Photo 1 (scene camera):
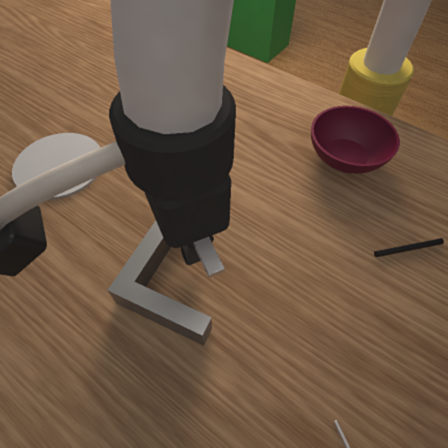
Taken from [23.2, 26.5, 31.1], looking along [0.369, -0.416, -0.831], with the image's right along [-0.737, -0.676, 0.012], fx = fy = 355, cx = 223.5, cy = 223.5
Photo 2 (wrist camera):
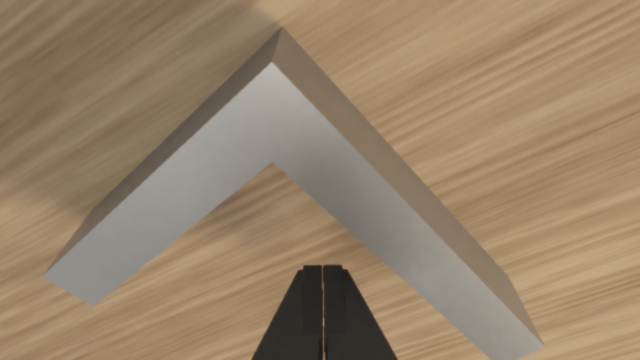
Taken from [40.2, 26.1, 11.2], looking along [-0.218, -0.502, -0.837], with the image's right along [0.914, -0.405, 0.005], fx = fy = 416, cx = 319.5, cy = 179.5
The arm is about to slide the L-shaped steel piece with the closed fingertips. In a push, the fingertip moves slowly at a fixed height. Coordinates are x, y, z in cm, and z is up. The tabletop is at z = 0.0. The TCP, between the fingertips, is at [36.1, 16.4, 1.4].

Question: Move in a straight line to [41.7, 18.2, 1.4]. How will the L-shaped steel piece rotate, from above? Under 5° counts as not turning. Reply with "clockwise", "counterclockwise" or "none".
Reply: counterclockwise

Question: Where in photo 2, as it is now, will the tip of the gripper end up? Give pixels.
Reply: [478, 184]

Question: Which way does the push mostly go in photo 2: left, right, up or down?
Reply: right
